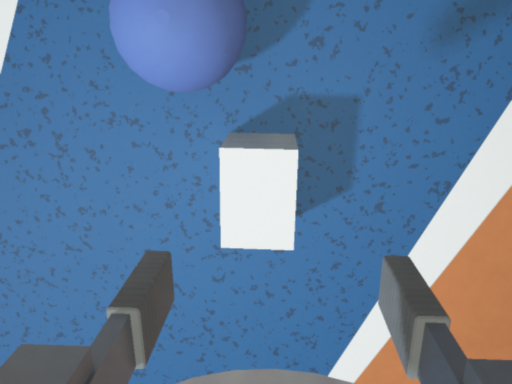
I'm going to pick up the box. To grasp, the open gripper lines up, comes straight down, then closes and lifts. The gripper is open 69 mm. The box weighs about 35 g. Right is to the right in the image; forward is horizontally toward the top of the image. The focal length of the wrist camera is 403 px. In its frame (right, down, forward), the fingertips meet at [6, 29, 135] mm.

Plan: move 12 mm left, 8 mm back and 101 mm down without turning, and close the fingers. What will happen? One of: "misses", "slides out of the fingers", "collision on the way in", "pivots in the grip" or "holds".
misses

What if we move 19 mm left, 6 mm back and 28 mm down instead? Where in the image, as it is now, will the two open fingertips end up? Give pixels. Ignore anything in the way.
[146, 251] and [314, 255]

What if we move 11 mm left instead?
[140, 275] and [345, 280]
